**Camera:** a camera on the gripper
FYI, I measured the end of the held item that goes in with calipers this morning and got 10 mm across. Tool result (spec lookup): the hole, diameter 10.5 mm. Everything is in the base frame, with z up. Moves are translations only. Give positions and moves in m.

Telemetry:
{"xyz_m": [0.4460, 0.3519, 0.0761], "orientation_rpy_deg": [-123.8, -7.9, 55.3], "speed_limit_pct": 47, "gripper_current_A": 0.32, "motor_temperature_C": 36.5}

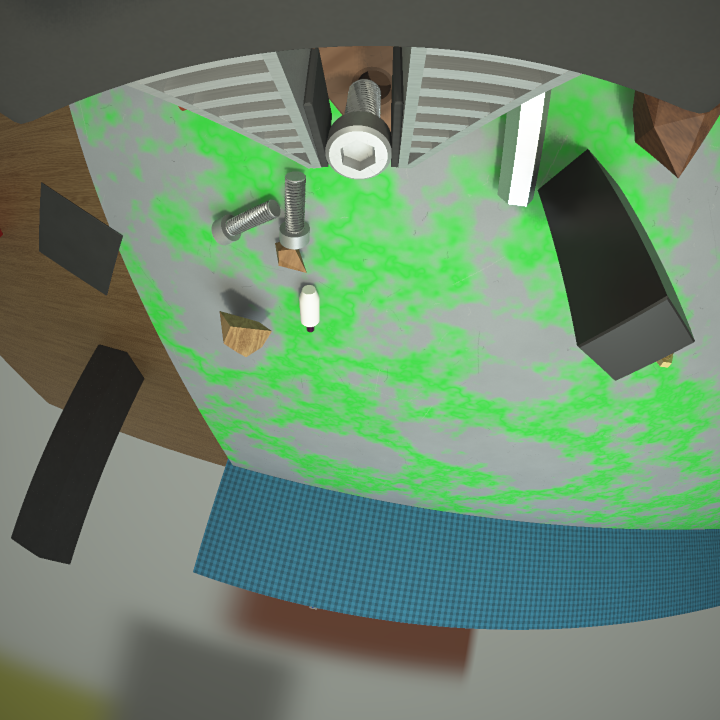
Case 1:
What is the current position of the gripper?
[0.4460, 0.3519, 0.0761]
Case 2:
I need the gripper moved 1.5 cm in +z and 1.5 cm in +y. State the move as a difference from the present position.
[0.0000, 0.0150, 0.0150]
